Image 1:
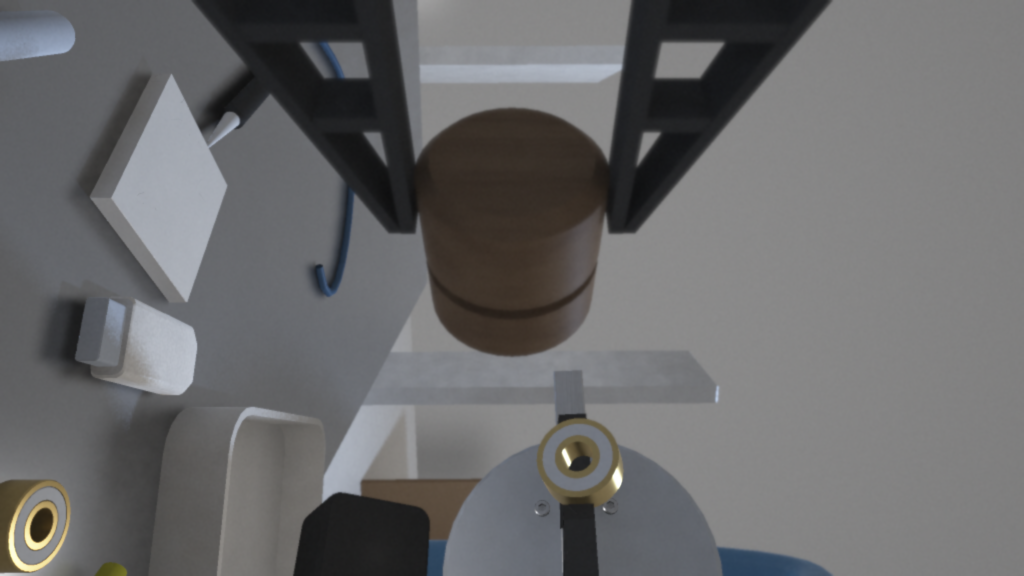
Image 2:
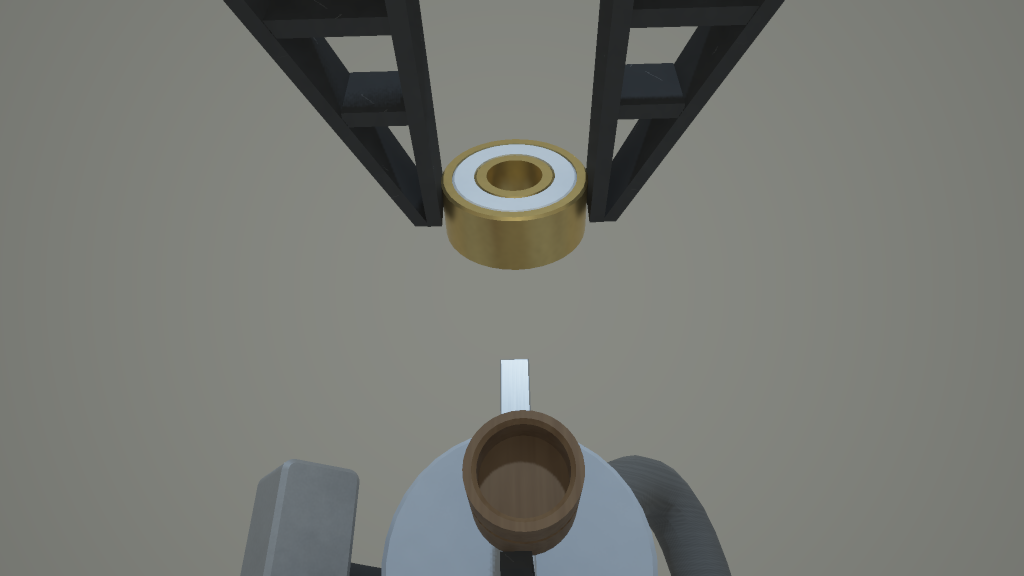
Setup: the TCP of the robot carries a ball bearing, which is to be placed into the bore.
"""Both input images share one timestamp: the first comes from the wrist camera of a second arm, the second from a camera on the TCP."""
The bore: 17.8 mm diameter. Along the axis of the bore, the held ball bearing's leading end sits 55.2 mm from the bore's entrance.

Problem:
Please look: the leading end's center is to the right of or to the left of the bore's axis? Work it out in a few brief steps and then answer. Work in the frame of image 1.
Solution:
Leading end at (577,456), bore at (511,289)
Gap along the axis ≈ 55.2 mm
Pushed straight in, it lands at (607,290)
Its miss has a component of 95.2 px to the right
Scale that way ≈ 7.02 px/mm
Offset = 95.2 / 7.02 = 13.6 mm
Answer: right

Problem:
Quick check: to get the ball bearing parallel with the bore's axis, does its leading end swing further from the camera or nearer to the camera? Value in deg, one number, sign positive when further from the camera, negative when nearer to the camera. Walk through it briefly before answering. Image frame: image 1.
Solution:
Leading end at (577,456)
10 mm back along its center line: (585,474)
If it were straight, that would be at (573,475)
The difference has a component of 1.4 px further from the camera
At about 4.33 px/mm, that's 1.4 / 4.33 = 0.3 mm
Its back end leans asin(0.3 / 10) = 2° that way, so its leading end points nearer to the camera
Answer: 2

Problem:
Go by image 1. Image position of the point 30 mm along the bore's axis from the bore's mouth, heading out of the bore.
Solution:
(511,394)

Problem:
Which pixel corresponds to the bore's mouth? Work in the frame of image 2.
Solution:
(523,467)

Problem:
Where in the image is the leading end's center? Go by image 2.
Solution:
(515,224)

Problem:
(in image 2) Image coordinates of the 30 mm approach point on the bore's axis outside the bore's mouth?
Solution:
(522,404)

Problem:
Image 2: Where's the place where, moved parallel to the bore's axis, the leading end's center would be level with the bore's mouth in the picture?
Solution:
(520,399)

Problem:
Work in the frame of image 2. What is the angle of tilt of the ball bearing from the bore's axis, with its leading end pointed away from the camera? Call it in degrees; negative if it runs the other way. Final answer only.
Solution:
-15

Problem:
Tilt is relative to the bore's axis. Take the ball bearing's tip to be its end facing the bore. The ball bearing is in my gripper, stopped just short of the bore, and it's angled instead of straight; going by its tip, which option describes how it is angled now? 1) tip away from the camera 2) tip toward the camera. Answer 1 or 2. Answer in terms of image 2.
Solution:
2
